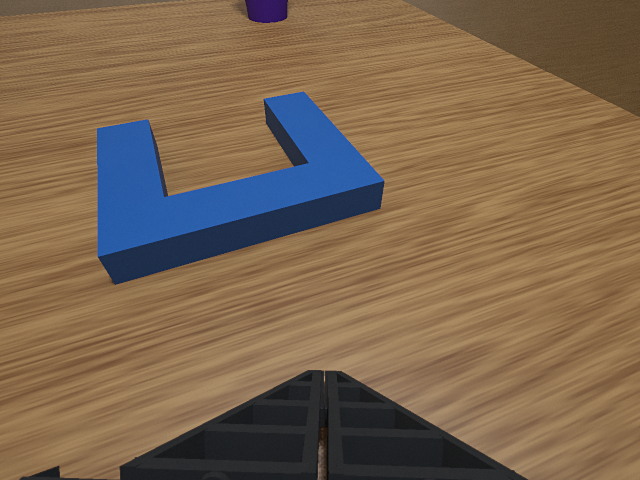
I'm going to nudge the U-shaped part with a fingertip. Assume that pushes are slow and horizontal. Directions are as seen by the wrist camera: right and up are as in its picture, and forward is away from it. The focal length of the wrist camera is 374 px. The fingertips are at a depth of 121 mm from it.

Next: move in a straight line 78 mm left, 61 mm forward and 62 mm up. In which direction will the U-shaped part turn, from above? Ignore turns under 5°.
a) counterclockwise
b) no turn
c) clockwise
c

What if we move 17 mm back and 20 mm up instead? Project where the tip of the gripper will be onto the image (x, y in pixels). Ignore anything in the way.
(325, 329)
